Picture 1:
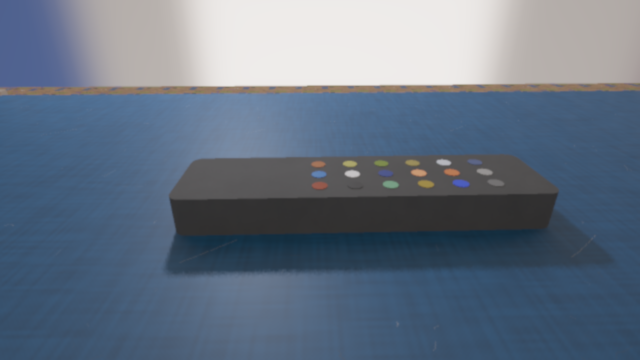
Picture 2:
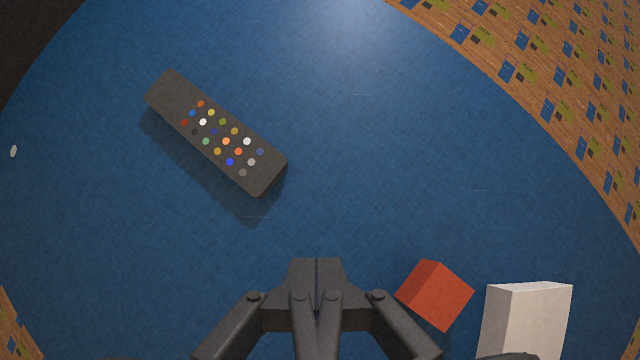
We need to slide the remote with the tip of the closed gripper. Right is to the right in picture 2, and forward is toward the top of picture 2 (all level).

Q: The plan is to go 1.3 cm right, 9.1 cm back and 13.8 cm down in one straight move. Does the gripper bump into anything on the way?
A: No.
